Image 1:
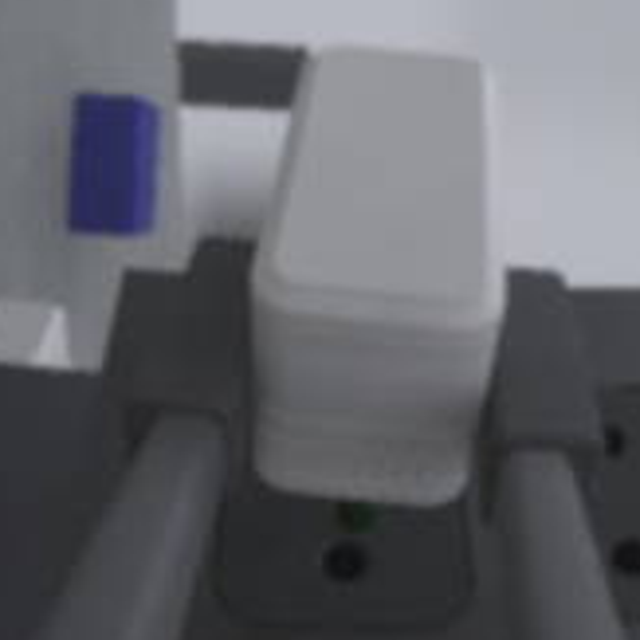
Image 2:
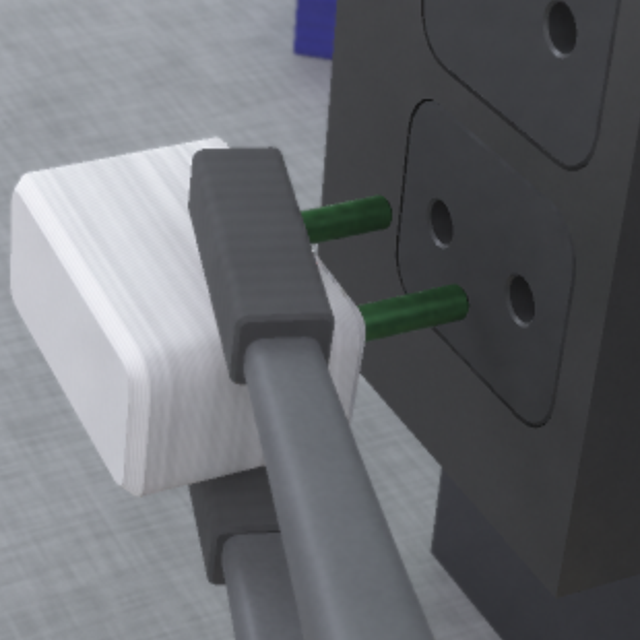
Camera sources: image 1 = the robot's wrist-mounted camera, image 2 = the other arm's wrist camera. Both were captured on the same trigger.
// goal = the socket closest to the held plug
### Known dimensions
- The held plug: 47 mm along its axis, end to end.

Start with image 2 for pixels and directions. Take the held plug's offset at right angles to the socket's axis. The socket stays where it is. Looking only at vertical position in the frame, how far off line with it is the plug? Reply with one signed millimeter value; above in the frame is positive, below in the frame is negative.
+2 mm
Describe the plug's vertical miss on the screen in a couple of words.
Too far up
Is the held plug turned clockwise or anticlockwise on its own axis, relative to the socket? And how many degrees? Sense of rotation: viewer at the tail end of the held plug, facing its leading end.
clockwise, 5°
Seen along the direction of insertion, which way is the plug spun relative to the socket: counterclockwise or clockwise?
It's spun clockwise.
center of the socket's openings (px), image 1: [343, 497]
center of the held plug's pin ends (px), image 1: [361, 456]
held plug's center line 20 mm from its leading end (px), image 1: [372, 347]
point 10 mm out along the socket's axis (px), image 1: [347, 451]
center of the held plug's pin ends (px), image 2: [422, 254]
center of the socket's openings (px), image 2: [478, 260]
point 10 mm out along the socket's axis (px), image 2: [407, 276]
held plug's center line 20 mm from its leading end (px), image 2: [275, 287]
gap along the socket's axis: 7 mm
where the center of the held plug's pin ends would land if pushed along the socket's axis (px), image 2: [474, 243]
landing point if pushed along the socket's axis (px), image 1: [357, 490]
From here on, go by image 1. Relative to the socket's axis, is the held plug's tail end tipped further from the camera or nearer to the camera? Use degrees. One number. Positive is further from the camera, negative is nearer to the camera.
0
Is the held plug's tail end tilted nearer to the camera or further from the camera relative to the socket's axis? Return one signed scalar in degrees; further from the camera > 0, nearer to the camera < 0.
0
